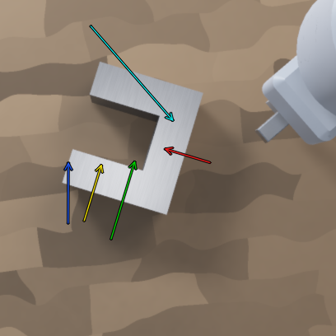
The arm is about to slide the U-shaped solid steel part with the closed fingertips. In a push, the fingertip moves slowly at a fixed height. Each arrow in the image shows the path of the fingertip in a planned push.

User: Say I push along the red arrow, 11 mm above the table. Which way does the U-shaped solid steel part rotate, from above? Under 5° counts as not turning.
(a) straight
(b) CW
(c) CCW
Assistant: a

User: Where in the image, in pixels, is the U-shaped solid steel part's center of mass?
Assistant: [139, 142]

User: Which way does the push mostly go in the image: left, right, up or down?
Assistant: left

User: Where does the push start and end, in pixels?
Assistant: From [210, 162] to [165, 149]
